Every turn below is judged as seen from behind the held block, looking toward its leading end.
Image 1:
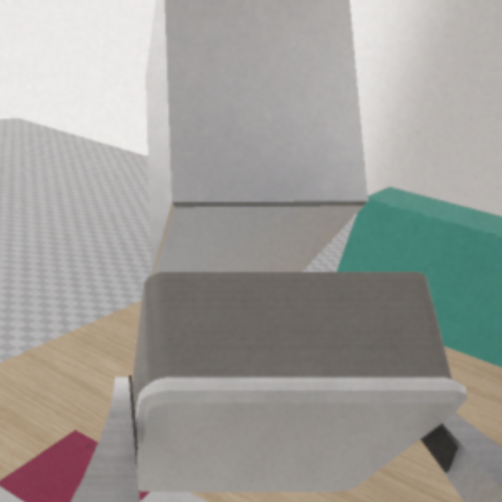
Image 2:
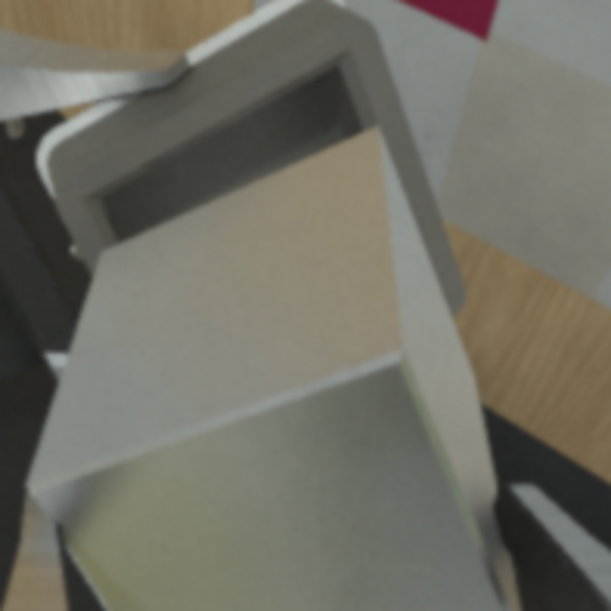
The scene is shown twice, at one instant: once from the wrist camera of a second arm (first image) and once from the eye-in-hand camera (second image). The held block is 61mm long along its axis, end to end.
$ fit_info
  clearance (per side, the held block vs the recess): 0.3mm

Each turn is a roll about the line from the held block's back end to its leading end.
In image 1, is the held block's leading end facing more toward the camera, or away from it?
toward

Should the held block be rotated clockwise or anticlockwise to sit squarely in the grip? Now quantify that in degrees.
31.0° clockwise

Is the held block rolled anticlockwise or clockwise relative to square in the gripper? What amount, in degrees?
31.0° anticlockwise
